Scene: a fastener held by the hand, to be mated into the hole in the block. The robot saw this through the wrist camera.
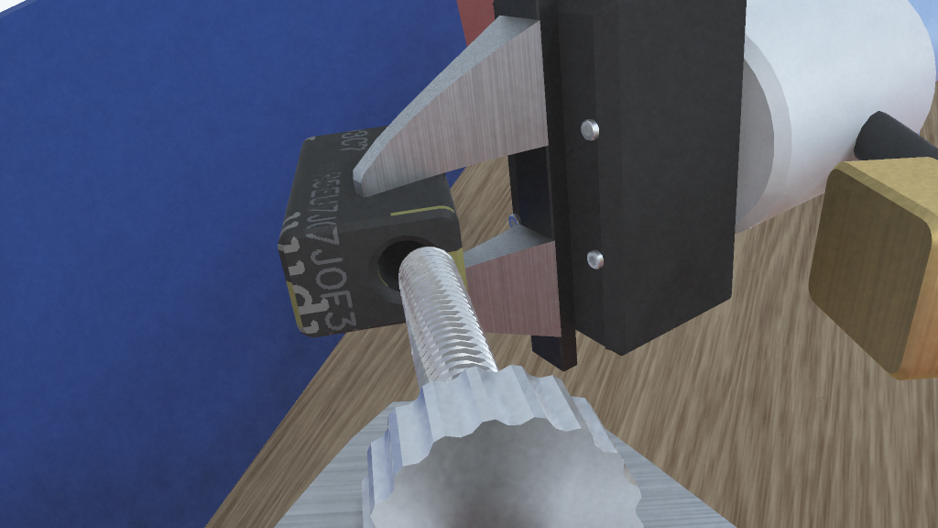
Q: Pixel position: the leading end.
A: (427, 273)
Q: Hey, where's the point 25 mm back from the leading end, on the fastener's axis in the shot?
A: (442, 324)
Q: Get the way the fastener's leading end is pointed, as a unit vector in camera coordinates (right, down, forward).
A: [-0.15, -0.33, 0.93]
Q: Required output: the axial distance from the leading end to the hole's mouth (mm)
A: 9.2 mm
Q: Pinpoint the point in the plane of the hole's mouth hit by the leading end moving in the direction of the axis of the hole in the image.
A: (424, 253)
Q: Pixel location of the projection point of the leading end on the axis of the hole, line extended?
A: (409, 291)
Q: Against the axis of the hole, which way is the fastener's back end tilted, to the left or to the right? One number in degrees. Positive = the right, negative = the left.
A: 2
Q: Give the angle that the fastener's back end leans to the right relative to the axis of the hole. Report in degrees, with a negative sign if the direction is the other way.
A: 2
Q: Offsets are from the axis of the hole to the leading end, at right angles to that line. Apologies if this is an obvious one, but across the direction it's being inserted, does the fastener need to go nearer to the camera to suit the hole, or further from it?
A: further
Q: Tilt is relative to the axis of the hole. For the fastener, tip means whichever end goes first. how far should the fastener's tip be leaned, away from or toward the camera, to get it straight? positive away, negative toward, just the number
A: -6°
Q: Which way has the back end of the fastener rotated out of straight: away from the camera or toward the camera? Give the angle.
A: Toward the camera, 6°
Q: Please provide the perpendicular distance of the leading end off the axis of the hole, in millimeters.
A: 5.3 mm
